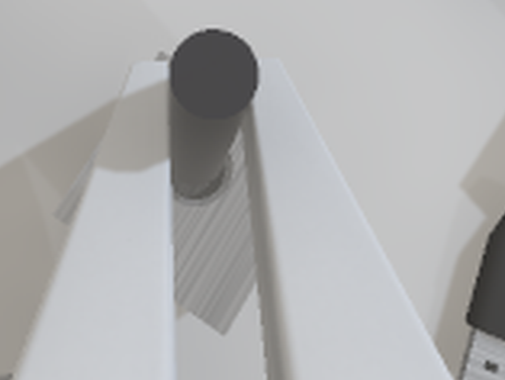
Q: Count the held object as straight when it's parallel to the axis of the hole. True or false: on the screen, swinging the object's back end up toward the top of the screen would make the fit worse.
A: True

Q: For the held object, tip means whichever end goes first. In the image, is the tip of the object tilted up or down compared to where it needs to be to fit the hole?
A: down

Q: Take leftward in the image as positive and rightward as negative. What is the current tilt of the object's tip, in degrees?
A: -2°

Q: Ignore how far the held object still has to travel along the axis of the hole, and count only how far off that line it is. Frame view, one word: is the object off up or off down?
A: up
